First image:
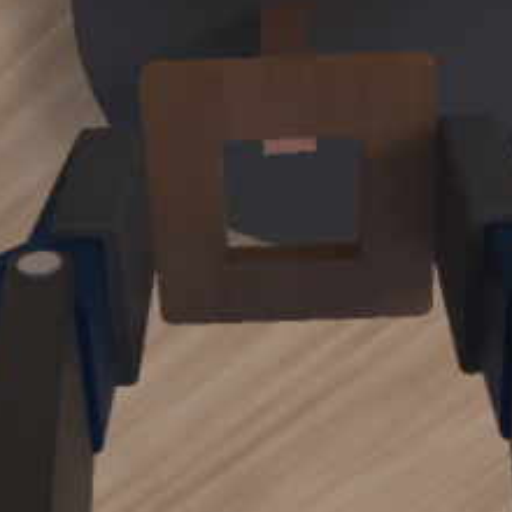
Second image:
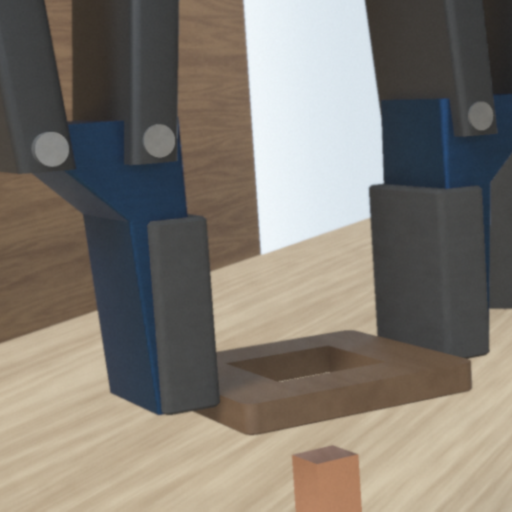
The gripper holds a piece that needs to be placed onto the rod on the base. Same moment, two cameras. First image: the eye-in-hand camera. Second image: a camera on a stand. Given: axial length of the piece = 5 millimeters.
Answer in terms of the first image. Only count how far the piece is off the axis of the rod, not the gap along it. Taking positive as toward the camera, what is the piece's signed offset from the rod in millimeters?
-4.4 mm
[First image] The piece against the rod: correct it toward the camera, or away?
toward the camera
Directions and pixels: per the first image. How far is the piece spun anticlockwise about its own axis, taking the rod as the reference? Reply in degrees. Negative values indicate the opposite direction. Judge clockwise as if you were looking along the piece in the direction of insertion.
-3
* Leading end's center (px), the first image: (292, 186)
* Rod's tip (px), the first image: (288, 128)
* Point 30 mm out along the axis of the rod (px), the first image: (291, 230)
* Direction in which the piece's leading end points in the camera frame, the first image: [-0.01, -0.46, 0.89]
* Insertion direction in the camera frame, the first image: [-0.01, -0.46, 0.89]
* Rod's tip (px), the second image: (325, 454)
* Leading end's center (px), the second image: (306, 390)
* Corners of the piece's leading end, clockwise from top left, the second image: (144, 391), (352, 354), (477, 390), (248, 437)
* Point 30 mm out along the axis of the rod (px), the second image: (312, 265)
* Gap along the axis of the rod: 9.5 mm
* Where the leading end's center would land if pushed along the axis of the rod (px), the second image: (310, 449)
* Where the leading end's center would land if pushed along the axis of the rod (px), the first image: (290, 156)
